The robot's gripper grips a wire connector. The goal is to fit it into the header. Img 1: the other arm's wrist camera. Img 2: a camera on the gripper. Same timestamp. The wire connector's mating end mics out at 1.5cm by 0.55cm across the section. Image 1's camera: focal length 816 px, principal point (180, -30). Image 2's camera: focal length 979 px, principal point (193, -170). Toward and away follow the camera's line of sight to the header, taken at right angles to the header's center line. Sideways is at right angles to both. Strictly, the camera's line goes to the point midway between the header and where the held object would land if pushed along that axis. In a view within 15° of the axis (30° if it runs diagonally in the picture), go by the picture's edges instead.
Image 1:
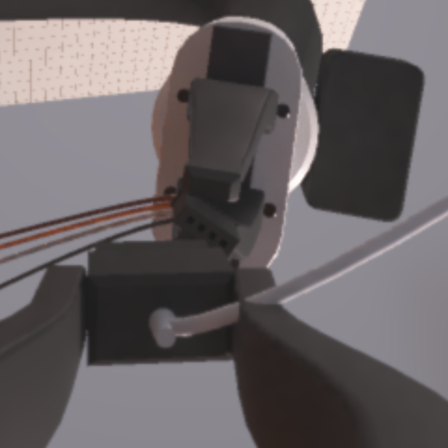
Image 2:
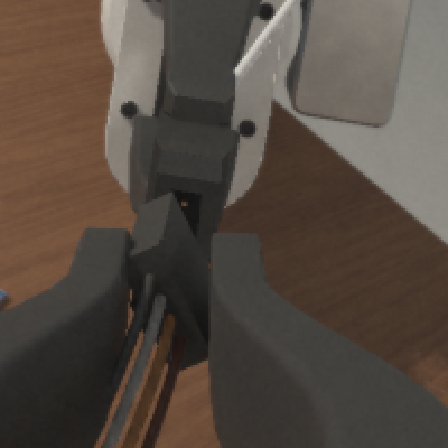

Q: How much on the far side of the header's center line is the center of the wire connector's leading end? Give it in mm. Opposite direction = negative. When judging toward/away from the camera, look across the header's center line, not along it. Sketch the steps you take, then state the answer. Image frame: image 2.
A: Image 2: leading end at (178, 242), header at (180, 231)
Image 1: leading end at (206, 232), header at (150, 271)
Let g be the gap along the axis, d the offset away from image 2's camera, and s the offset to the right in image 2
s ≈ -0.2 mm
In image 2 it looks 1.6 mm out along the axis: 0.53 g + 0.85 d = 1.6
In image 1 it looks 14.4 mm across the axis (right is positive): -0.96 d + 0.29 s = 14.4
Solving: g = 27.2 mm, d = -15.1 mm
=> -15.1
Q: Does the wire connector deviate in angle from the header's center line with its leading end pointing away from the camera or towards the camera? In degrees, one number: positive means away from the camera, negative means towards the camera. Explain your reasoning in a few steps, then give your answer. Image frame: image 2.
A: Leading end at (178, 242)
10 mm back along its center line: (171, 276)
If it were straight, that would be at (173, 284)
The difference has a component of 7.1 px towards the camera
At about 6.51 px/mm, that's 7.1 / 6.51 = 1.1 mm
Its back end leans asin(1.1 / 10) = 6° that way, so its leading end points away from the camera
=> 6
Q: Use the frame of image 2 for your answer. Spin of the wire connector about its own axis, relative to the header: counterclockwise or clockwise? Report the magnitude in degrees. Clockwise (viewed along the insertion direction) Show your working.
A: Across its leading end, its midline runs from (161, 250) to (194, 235)
Matched to the header, that would run from (160, 239) to (196, 246)
So it's rolled about 35° counterclockwise
=> 35° counterclockwise
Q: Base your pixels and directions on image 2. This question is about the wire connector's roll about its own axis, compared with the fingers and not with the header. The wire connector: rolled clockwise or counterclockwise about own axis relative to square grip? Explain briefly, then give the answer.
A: Across its leading end, its midline runs from (161, 250) to (194, 235)
Square in the fingers, that would run from (159, 241) to (196, 244)
So it's rolled about 27° counterclockwise
=> Counterclockwise
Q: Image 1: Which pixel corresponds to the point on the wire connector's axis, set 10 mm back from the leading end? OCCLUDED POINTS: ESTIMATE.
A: (205, 221)
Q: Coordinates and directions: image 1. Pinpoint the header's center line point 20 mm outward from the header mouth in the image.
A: (142, 239)
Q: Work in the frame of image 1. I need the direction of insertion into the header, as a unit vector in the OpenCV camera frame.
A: [0.12, -0.02, -0.99]
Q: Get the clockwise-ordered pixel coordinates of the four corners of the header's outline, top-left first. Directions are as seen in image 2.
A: (170, 189), (203, 194), (190, 272), (157, 267)
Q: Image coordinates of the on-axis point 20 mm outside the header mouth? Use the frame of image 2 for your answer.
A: (173, 302)
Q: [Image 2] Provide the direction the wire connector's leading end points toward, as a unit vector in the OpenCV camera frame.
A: [0.07, -0.05, 1.00]
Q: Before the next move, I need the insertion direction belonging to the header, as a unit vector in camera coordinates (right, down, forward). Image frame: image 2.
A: [0.05, -0.16, 0.99]
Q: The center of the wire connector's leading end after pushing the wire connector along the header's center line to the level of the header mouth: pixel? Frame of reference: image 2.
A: (187, 153)
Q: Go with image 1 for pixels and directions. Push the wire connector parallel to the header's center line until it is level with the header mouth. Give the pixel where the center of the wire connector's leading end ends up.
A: (228, 273)
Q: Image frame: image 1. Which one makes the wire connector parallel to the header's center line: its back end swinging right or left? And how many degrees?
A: 5° left
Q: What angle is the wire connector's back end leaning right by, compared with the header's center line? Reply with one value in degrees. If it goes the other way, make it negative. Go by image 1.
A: 5
